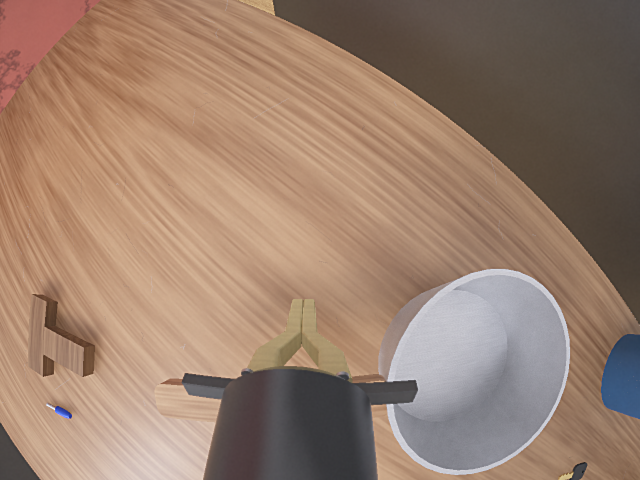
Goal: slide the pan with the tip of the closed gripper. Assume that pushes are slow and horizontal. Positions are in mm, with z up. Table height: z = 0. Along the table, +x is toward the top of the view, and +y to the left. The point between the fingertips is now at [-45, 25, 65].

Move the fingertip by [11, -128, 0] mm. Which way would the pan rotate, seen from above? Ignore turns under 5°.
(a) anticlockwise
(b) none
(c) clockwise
c

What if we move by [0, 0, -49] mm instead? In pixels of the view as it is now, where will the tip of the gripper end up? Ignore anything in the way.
[308, 303]

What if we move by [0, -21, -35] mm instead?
[340, 304]

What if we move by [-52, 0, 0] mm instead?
[304, 401]

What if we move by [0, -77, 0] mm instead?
[445, 304]
